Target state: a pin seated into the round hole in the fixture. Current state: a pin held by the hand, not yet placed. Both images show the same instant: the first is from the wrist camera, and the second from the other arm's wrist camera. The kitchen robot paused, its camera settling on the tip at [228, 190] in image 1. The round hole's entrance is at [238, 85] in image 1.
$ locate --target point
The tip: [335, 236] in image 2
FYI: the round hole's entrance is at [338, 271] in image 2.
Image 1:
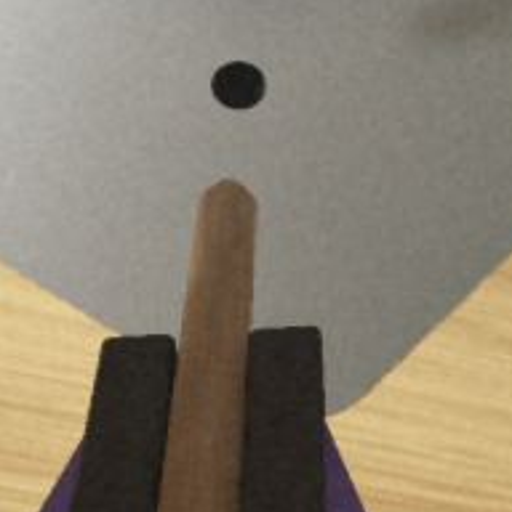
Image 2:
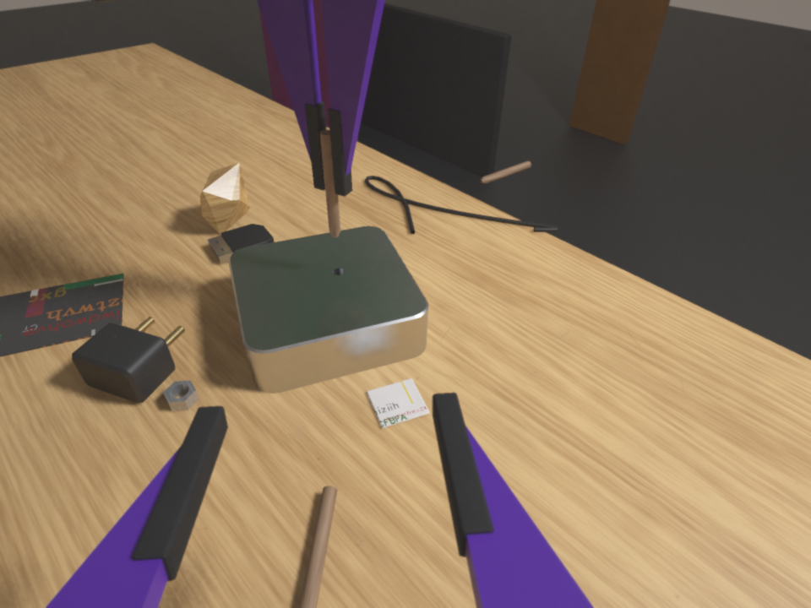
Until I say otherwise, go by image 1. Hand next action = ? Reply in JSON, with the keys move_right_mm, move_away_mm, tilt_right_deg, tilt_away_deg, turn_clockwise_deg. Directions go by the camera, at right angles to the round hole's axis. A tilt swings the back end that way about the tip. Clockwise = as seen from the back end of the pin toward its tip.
{"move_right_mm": 0.1, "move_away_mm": 0.0, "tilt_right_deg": 0, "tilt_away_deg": 0, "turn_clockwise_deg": 0}
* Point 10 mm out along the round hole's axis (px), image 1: [235, 128]
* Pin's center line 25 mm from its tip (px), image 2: [331, 192]
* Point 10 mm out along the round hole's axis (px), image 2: [337, 256]
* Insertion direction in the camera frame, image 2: [-0.02, 0.76, 0.65]
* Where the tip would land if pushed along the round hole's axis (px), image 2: [338, 271]
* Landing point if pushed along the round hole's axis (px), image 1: [237, 85]
